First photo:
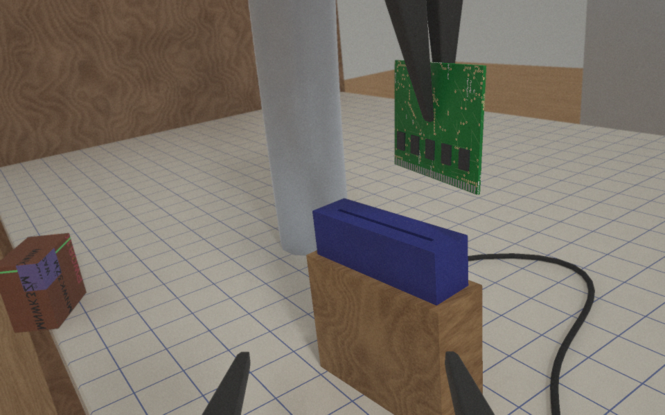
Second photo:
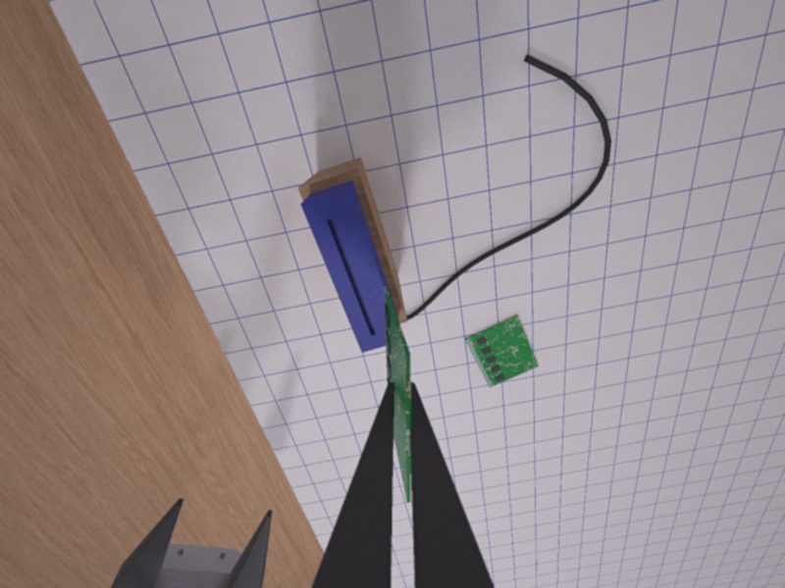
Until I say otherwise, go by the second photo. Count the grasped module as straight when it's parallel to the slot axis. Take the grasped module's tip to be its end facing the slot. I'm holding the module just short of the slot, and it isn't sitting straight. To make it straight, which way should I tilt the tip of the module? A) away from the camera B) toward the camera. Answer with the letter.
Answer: B
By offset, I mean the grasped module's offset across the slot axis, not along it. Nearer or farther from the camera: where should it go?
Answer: nearer
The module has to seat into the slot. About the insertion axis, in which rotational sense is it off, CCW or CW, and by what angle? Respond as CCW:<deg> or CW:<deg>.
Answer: CW:16
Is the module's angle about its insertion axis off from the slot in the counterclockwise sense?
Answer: No.
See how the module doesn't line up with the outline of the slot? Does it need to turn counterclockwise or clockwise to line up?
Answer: counterclockwise
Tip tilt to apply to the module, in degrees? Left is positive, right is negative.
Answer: -5°
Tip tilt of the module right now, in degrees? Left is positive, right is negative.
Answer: +5°
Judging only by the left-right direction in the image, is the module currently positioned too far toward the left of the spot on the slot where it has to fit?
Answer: No
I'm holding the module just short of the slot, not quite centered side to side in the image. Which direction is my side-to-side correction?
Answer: Leftward.
